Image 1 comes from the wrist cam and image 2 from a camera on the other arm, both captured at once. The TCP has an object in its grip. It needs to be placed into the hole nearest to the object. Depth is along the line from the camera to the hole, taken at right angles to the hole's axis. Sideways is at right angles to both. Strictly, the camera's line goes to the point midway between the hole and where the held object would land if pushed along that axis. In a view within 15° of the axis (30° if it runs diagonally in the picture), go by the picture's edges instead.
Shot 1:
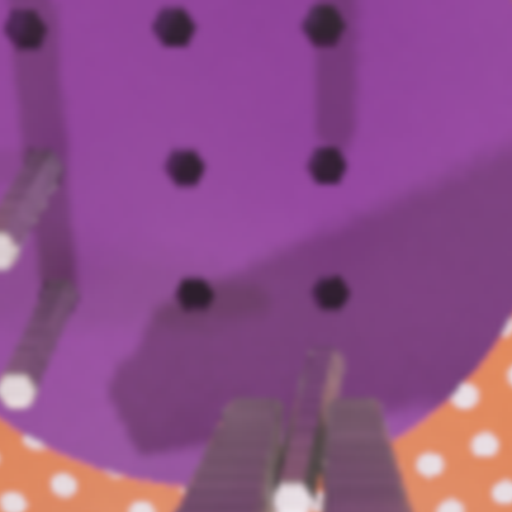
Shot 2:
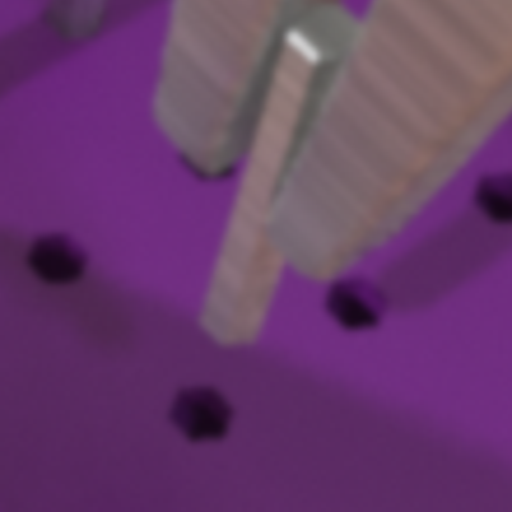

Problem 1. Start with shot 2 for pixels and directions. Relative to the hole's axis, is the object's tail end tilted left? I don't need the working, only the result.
yes
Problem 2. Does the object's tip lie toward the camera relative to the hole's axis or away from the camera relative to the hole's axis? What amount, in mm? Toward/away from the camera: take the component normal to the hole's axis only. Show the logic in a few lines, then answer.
Shot 2: leading end at (231, 320), hole at (201, 413)
Shot 1: leading end at (325, 360), hole at (330, 293)
Let g be the gap along the axis, d the offset away from shot 2's camera, and s the offset to the right in shot 2
s ≈ -1.0 mm
In shot 2 it looks 7.6 mm out along the axis: 0.49 g + 0.87 d = 7.6
In shot 1 it looks 8.7 mm out along the axis: 0.39 g - 0.79 d - 0.47 s = 8.7
Solving: g = 18.1 mm, d = -1.5 mm
Answer: 1.5 mm toward
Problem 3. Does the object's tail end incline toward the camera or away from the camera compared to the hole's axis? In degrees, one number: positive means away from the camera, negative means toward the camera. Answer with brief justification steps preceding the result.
If it were straight, the object would be seen about 31° from end-on
It's seen about 33° from end-on
Its tail end leans 33 - 31 = 2° away from the camera, so its leading end points toward the camera
Answer: 2
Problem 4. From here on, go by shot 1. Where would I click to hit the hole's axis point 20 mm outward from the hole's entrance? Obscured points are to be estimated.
(326, 354)
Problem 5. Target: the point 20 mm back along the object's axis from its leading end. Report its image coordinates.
(308, 432)
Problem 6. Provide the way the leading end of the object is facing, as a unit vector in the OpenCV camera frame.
[0.08, -0.52, 0.85]
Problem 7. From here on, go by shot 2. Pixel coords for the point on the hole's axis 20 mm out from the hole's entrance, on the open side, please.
(254, 301)
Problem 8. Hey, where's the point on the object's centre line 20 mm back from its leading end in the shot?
(280, 172)
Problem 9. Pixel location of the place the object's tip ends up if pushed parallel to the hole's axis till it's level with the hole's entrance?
(184, 421)
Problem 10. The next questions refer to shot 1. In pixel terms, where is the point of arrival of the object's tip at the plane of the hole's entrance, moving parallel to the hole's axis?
(328, 304)
